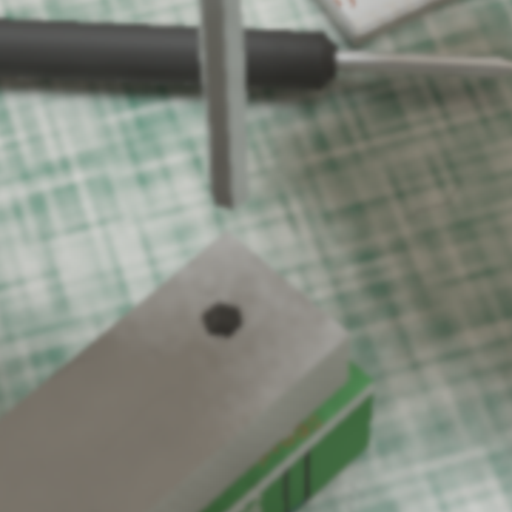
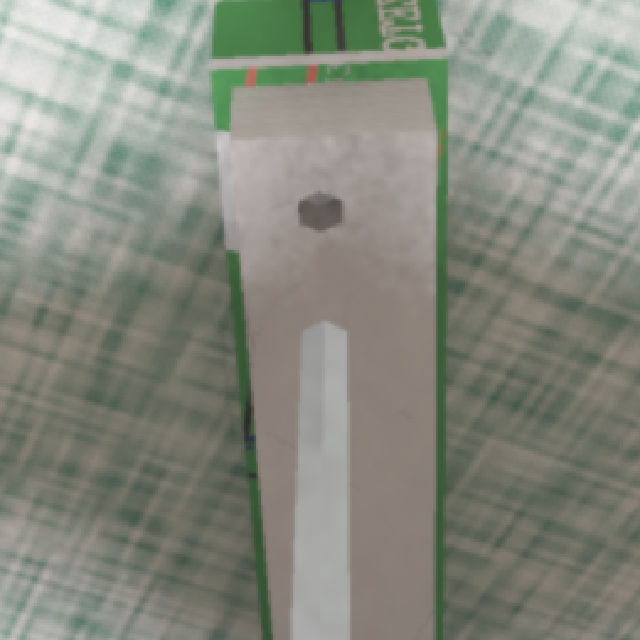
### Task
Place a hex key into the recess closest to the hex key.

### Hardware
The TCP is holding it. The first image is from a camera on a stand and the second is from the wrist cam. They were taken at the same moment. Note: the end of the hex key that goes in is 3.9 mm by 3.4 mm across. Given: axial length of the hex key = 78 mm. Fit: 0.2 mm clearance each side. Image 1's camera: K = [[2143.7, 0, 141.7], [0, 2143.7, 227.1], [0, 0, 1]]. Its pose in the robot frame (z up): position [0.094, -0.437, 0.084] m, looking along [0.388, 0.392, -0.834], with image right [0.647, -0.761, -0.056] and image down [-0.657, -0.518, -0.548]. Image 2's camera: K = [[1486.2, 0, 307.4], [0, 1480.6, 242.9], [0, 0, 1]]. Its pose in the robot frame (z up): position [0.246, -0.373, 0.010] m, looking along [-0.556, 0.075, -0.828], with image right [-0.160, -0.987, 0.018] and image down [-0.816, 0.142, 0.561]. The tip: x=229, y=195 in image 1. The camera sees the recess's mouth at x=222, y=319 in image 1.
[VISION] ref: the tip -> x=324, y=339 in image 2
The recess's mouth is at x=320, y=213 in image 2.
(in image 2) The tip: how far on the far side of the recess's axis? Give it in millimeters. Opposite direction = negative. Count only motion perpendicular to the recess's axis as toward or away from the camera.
-1.7
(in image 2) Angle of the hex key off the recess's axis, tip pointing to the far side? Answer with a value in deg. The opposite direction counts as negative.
1.5
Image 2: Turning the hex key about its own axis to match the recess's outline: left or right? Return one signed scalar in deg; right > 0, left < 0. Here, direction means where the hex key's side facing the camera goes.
-2.7
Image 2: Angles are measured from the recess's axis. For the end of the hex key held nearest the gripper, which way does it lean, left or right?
left
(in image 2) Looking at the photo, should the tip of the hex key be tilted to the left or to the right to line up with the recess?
To the left.
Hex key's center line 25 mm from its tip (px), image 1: x=220, y=14
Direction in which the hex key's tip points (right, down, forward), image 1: [0.06, 0.58, 0.81]
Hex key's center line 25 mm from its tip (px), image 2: x=321, y=583
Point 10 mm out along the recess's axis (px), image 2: x=323, y=280
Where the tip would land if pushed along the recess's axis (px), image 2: x=318, y=197
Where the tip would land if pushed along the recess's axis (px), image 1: x=233, y=308
